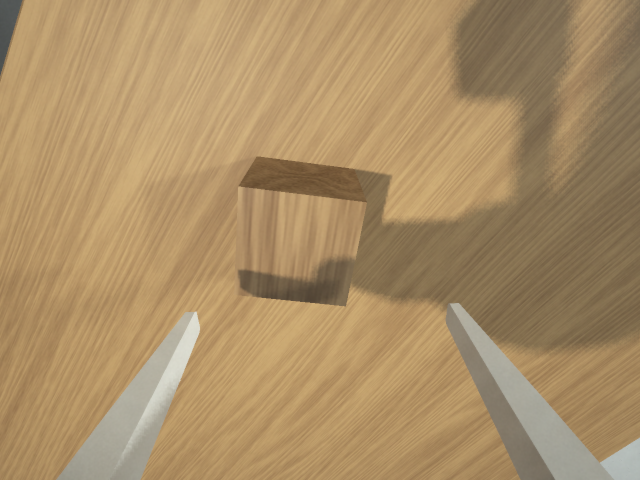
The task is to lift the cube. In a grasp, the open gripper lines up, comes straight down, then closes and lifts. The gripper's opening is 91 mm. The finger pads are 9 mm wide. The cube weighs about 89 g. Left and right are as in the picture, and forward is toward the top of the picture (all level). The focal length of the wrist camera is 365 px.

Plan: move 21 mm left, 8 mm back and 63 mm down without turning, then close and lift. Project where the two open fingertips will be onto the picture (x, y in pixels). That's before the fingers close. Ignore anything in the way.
[193, 256] and [365, 251]

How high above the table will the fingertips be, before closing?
25 mm

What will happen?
It's held firmly, and lifts cleanly.
